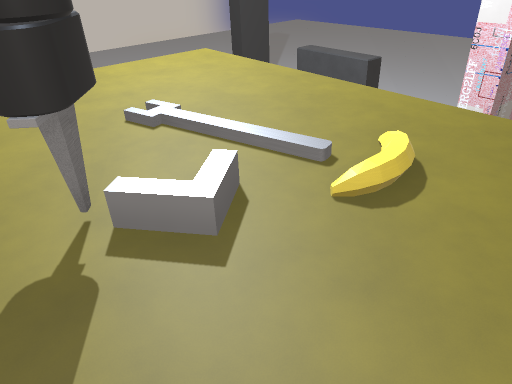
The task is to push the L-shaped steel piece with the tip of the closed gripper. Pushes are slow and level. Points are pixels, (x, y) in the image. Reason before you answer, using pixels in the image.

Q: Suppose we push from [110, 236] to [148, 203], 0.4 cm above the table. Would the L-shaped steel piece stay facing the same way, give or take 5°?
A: Center of mass: [188, 195]
Looking along the push, its line passes 3.8 cm left of the center of mass.
Pushing on the left turns it clockwise.
Answer: No
